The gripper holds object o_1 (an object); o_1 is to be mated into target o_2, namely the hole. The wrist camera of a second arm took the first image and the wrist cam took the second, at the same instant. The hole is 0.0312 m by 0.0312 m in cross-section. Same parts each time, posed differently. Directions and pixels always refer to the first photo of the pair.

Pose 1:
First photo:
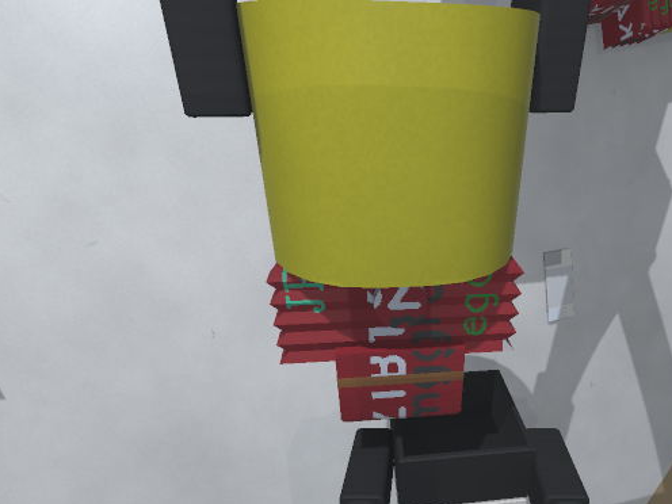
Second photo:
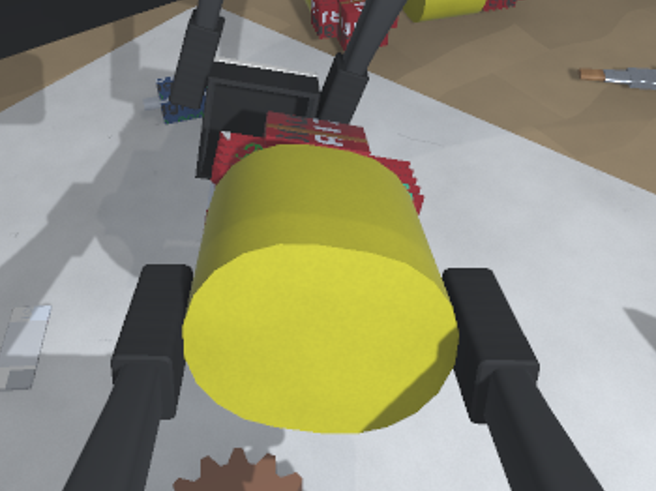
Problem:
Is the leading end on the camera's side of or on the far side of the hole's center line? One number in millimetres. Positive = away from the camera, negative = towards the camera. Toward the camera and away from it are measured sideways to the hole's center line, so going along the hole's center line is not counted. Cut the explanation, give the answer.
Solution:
-2
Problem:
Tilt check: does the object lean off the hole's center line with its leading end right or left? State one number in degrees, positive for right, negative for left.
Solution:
0
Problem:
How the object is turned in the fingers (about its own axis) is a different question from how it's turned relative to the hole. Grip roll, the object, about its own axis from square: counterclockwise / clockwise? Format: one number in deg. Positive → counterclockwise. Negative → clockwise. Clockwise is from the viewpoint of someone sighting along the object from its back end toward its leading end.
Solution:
-9
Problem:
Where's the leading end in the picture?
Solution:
(397, 383)
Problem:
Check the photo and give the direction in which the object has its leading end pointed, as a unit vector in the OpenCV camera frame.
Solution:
[-0.02, 0.86, 0.50]

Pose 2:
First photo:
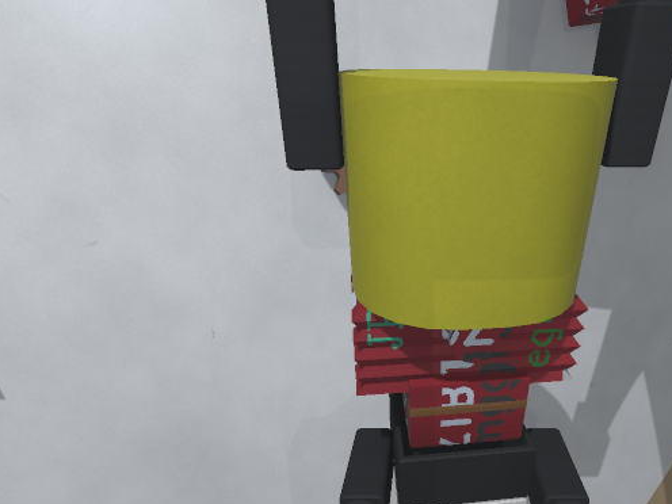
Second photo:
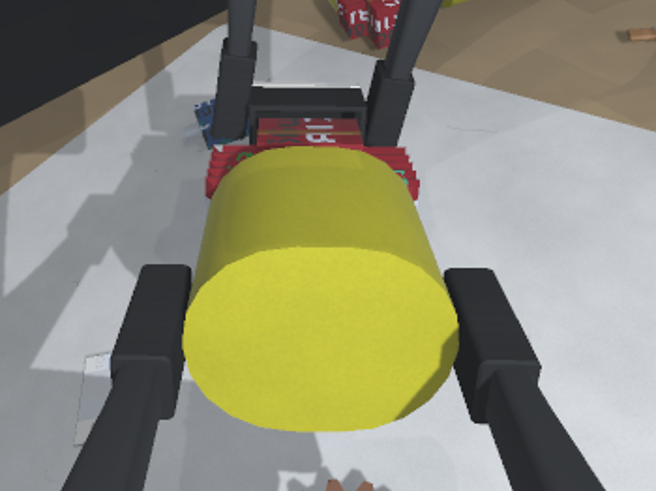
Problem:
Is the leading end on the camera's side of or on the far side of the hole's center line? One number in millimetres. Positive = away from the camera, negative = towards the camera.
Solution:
0
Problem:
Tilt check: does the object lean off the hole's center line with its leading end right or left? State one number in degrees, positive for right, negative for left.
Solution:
0
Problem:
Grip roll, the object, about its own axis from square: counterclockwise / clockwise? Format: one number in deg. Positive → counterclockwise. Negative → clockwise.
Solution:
0
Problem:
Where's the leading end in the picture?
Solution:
(455, 408)
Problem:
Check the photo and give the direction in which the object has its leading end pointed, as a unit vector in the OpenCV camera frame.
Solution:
[-0.02, 0.86, 0.50]

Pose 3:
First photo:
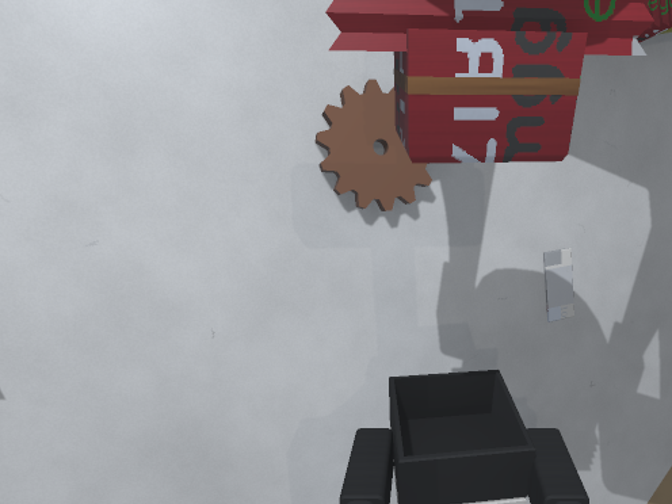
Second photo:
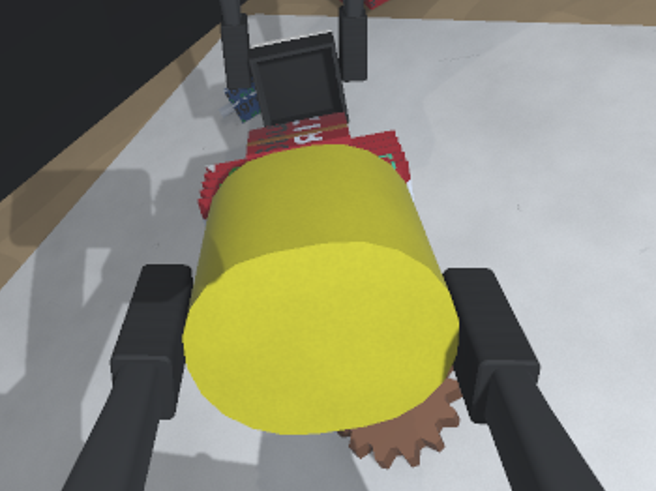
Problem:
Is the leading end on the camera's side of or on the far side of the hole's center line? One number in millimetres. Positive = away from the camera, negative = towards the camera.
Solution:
-2
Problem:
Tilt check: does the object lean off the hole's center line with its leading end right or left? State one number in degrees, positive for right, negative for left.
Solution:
0
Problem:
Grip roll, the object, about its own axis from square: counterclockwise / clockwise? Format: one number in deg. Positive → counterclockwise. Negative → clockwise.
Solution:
13
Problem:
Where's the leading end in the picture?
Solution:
(471, 147)
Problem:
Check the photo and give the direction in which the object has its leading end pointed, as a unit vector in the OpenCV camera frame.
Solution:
[-0.02, 0.86, 0.51]
